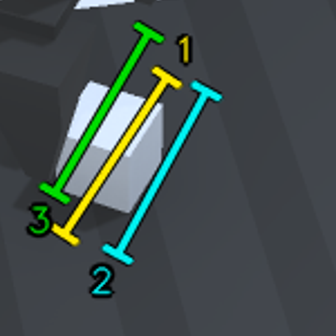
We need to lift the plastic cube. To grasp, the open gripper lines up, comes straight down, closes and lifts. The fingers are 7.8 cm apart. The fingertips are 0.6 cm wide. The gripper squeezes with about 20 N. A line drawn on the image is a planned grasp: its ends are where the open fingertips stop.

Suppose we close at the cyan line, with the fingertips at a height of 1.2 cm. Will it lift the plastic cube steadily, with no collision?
No.
